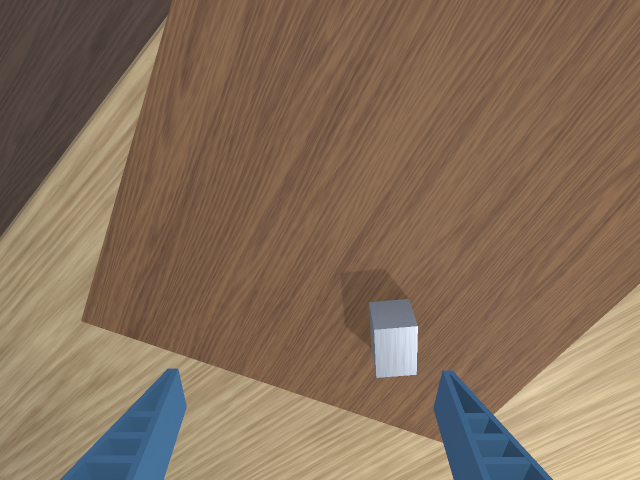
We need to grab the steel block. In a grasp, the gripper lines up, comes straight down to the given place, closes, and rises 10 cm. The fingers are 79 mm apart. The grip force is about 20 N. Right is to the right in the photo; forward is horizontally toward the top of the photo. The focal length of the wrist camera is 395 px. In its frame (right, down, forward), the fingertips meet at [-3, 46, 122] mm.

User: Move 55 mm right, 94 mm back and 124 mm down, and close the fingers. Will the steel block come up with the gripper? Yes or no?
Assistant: Yes

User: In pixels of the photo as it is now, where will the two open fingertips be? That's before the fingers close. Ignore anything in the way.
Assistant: [336, 333] and [448, 334]
